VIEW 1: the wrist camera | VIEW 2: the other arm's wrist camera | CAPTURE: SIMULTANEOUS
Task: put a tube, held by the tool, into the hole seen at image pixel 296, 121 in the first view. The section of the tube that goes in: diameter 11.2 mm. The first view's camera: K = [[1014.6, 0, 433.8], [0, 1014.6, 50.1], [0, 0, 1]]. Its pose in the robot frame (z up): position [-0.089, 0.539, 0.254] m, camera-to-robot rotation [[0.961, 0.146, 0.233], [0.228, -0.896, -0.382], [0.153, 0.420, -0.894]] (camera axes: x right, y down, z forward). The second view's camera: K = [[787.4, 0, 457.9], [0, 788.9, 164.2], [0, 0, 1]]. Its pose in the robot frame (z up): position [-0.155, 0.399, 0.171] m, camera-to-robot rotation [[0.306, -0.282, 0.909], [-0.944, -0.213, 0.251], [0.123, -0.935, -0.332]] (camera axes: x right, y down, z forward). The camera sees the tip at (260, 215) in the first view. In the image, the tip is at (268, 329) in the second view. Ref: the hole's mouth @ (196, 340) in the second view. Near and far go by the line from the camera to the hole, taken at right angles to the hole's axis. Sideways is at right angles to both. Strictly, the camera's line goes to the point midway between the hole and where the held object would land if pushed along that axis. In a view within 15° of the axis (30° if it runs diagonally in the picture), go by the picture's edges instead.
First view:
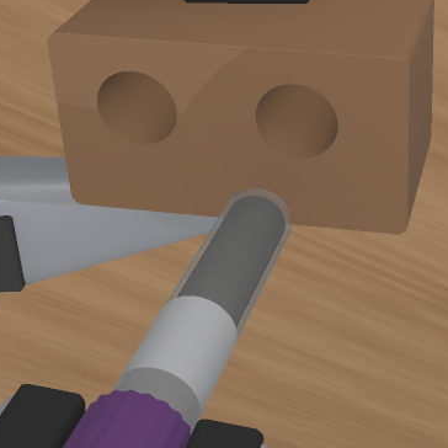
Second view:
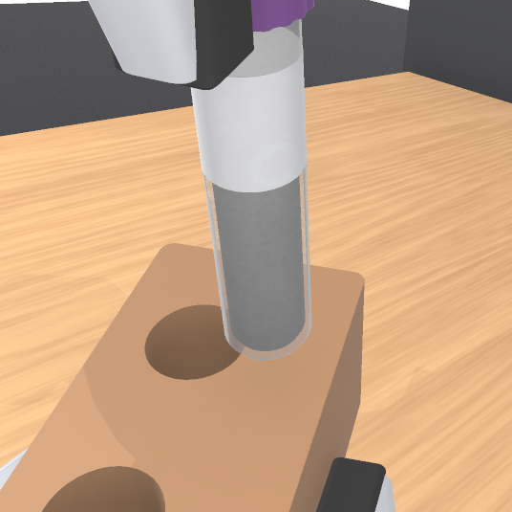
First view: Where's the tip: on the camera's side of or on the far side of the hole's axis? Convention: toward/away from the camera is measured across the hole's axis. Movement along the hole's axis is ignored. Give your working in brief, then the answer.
The first view: tip at (260, 215), hole at (296, 121)
The second view: tip at (268, 329), hole at (196, 340)
Let g be the gap along the axis, d the offset away from the first view's camera, and s the offset to the right in the first view
s ≈ 1.7 mm
In the first view it looks 16.2 mm out along the axis: 0.54 g + 0.84 d - 0.01 s = 16.2
In the second view it looks -0.5 mm out along the axis: 0.68 g - 0.6 d + 0.43 s = -0.5
Solving: g = 9.7 mm, d = 13.1 mm
Answer: far side
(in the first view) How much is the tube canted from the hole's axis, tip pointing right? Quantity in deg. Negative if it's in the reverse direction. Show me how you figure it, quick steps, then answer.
Tip at (260, 215)
30 mm back along its center line: (192, 337)
If it were straight, that would be at (198, 338)
The difference has a component of 5.0 px left
At about 7.31 px/mm, that's 5.0 / 7.31 = 0.7 mm
Its back end leans asin(0.7 / 30) = 1° that way, so its tip points right
Answer: +1
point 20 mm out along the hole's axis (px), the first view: (262, 186)
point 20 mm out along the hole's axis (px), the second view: (181, 235)
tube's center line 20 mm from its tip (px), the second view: (259, 215)
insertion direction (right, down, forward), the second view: [-0.09, 0.81, 0.58]
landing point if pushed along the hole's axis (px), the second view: (272, 376)
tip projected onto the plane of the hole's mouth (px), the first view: (276, 183)
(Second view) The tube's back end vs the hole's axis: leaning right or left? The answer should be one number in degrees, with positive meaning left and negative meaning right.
+1
